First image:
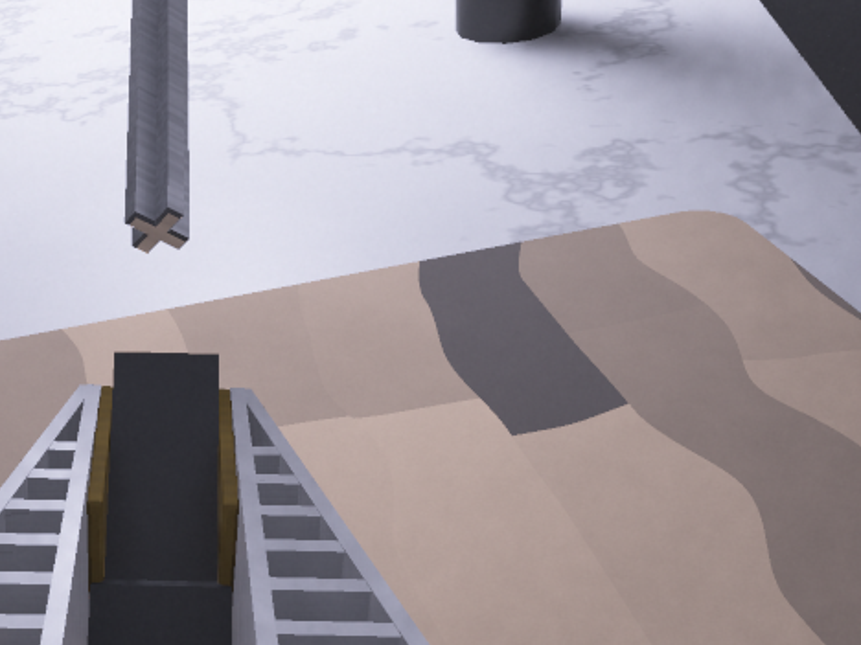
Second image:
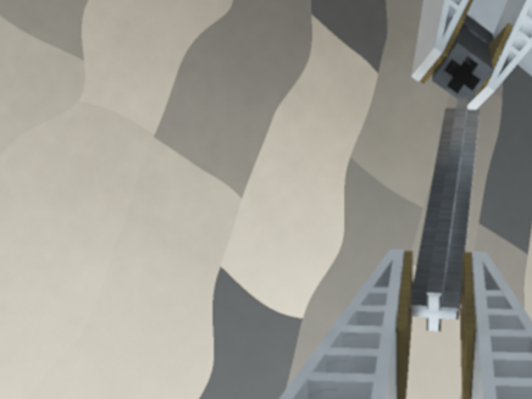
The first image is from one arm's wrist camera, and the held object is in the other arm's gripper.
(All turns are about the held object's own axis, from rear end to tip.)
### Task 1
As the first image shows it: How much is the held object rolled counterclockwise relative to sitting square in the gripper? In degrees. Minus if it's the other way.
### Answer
0
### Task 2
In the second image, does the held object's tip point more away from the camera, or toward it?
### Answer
Away
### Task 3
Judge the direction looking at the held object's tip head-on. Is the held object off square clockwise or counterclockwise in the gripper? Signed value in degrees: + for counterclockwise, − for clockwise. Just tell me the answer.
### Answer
0
